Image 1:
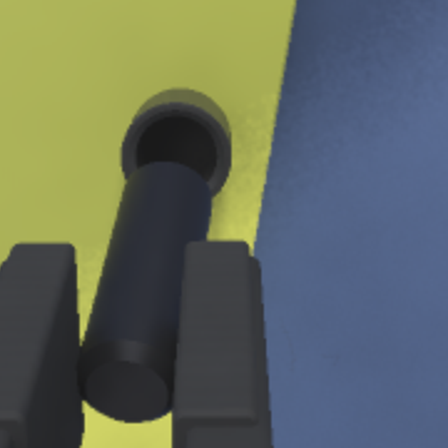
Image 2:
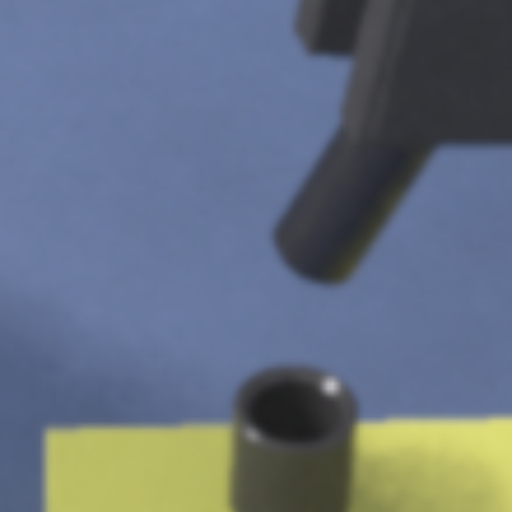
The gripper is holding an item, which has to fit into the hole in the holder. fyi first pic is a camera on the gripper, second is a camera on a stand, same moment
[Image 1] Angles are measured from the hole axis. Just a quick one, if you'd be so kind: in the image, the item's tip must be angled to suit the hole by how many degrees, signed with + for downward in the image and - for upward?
+23°
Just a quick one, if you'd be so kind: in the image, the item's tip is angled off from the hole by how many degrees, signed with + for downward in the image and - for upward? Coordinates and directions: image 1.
-23°
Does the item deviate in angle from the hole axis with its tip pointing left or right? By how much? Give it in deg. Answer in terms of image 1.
Right, 5 degrees
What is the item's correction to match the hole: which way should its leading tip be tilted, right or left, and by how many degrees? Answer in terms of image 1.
Left, 5 degrees
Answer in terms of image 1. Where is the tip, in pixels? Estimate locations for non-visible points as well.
(169, 192)
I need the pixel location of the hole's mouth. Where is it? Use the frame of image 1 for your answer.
(175, 157)
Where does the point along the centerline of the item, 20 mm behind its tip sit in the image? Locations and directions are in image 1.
(150, 279)
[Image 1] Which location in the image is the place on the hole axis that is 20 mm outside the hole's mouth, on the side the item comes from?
(170, 181)
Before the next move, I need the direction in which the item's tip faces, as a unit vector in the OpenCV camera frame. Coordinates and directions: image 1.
[0.10, -0.48, 0.87]
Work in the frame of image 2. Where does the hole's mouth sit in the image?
(296, 405)
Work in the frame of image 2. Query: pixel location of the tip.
(307, 260)
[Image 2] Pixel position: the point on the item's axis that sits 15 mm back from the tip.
(356, 184)
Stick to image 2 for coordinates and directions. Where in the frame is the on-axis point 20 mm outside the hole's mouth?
(304, 303)
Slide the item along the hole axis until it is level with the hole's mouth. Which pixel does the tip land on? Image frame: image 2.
(296, 404)
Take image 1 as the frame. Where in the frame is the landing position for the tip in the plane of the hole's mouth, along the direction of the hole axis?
(176, 158)
